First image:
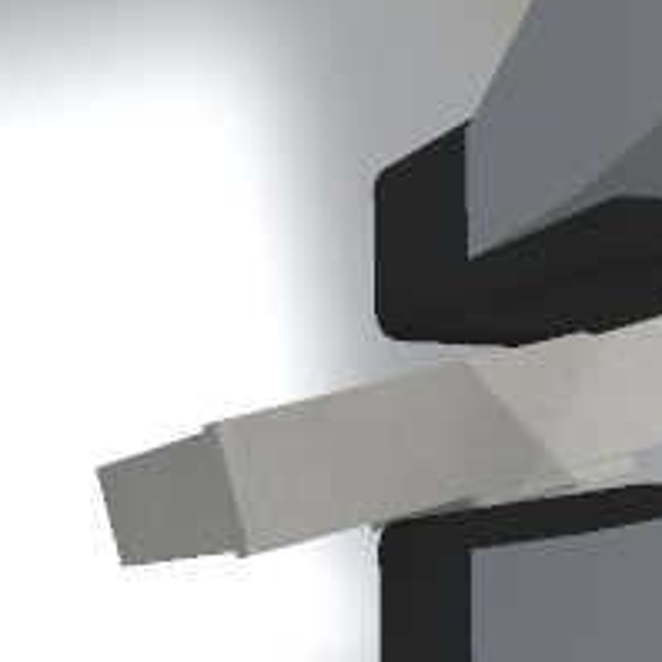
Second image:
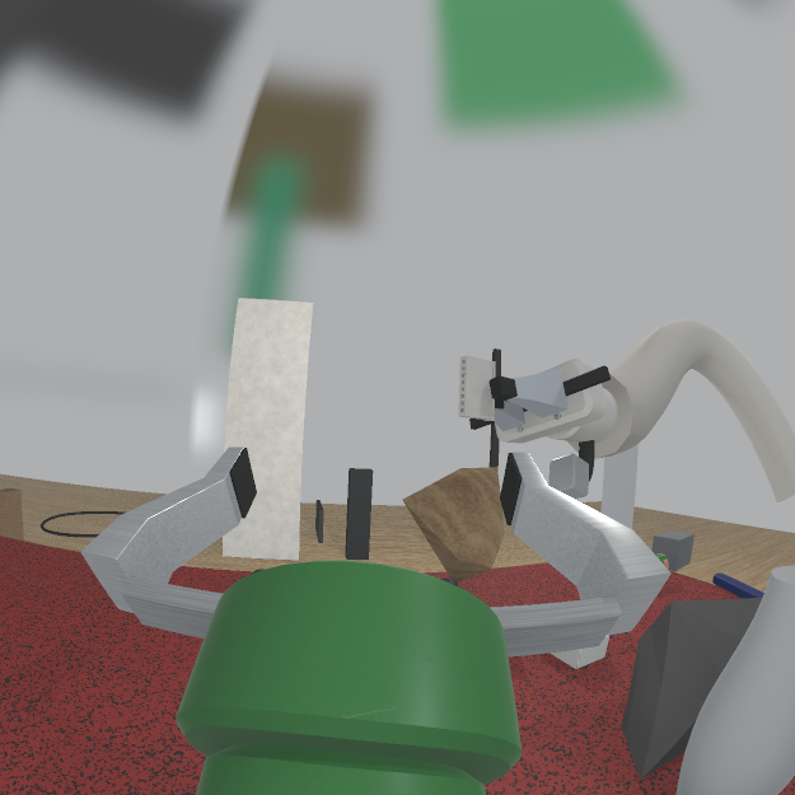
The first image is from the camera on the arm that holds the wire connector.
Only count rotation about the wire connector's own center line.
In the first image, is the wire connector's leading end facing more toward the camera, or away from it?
away

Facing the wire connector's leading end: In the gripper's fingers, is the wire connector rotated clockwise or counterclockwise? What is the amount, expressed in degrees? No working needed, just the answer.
clockwise, 14°

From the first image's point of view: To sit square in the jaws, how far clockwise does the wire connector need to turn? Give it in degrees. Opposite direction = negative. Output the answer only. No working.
14
